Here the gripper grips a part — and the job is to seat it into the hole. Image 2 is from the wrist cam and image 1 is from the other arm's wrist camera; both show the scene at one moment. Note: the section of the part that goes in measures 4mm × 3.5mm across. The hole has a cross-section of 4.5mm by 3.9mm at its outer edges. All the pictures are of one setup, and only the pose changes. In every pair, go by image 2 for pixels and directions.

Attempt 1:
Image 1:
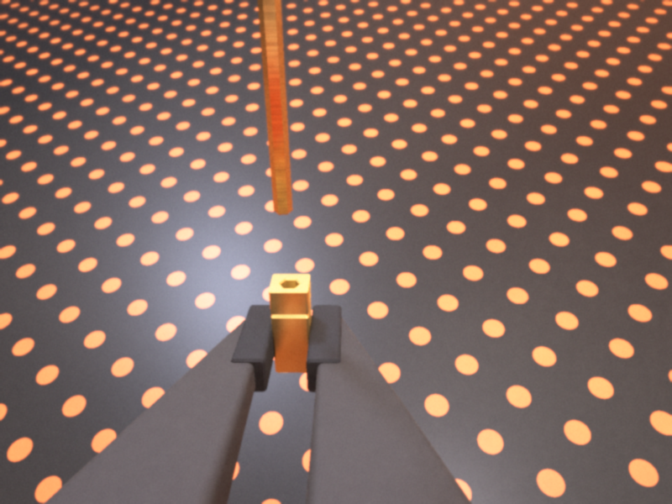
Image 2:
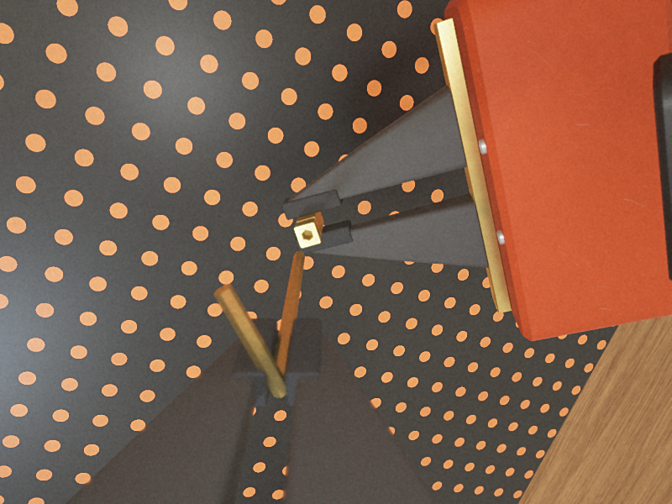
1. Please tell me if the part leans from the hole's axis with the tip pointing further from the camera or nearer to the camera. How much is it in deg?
1° further

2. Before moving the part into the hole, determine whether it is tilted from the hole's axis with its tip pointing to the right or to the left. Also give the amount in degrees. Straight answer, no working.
2° left

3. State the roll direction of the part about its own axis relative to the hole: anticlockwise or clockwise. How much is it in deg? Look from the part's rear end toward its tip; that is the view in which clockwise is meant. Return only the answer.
6° anticlockwise

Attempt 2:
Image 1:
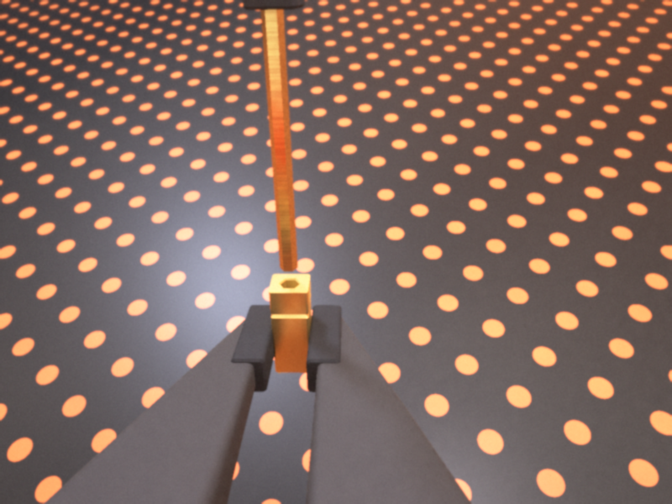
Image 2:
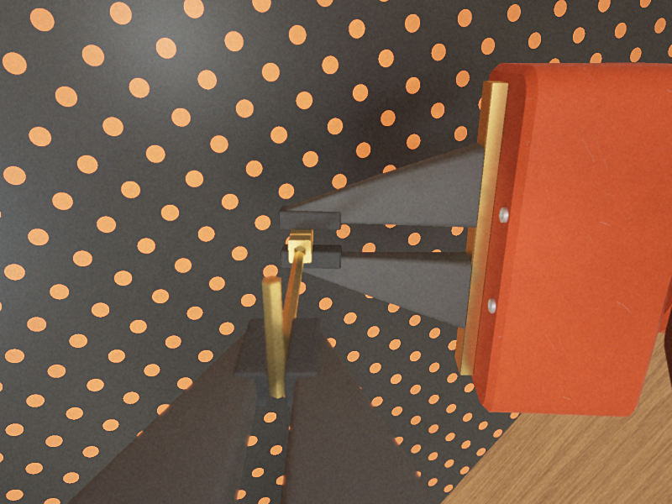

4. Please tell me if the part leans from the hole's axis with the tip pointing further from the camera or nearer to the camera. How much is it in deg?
0°

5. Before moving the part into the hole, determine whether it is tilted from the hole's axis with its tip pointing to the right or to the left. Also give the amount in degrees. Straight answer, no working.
0°

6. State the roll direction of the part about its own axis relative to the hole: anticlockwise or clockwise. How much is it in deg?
0°
